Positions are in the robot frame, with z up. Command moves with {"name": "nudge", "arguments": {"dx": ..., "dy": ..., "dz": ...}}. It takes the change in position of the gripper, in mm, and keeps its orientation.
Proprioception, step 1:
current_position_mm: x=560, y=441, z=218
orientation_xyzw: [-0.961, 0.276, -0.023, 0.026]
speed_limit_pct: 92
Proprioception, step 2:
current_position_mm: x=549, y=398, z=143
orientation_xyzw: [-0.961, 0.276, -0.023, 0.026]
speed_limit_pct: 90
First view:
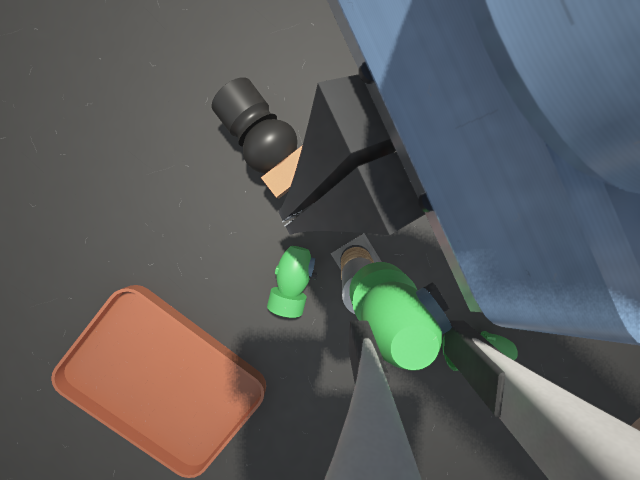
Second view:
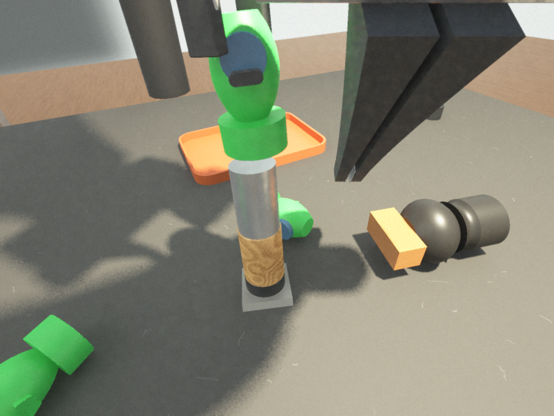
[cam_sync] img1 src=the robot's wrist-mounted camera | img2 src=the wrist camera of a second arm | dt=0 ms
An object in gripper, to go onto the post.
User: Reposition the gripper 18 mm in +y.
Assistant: {"name": "nudge", "arguments": {"dx": 0, "dy": 18, "dz": 0}}

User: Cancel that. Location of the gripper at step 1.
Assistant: x=560, y=441, z=218
